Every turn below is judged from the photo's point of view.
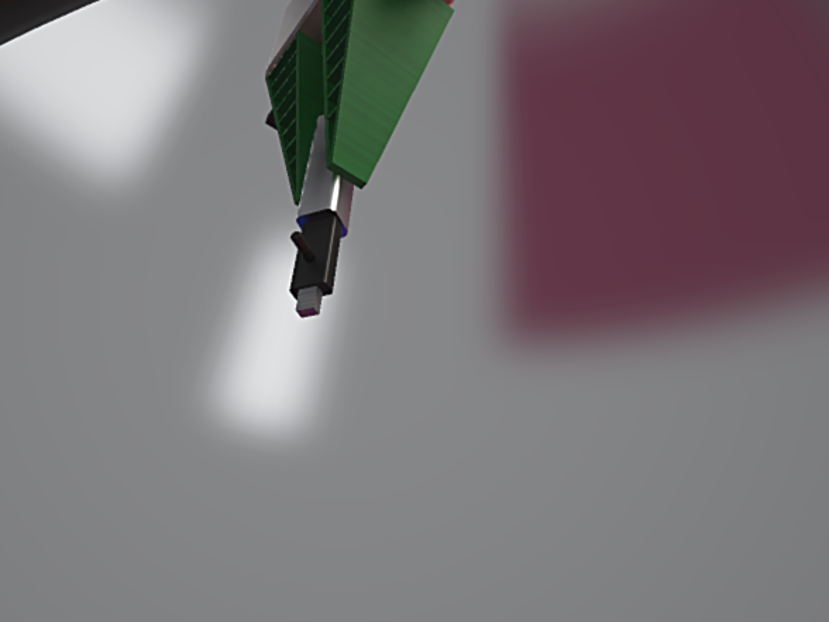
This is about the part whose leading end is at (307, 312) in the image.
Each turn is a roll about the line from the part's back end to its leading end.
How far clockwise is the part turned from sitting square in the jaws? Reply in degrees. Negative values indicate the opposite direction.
31

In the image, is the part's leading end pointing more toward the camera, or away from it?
toward
